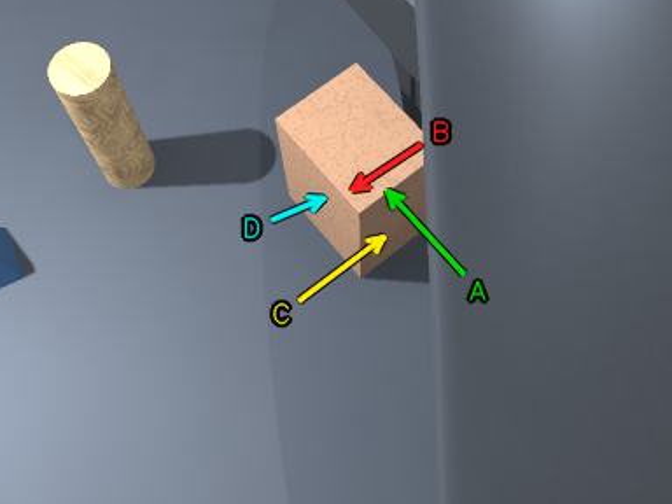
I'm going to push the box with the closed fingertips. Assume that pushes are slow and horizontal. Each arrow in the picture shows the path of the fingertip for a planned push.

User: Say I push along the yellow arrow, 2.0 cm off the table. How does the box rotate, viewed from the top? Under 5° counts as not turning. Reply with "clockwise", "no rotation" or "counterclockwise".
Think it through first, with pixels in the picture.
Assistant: The push goes from [300, 299] to [383, 237].
In the picture, it goes mostly right.
The center of mass is at [358, 175]. Projected to the push's height, it's at [359, 195].
The push's line passes below the center of mass.
Pushing right, below the center of mass, turns it counterclockwise.
Answer: counterclockwise
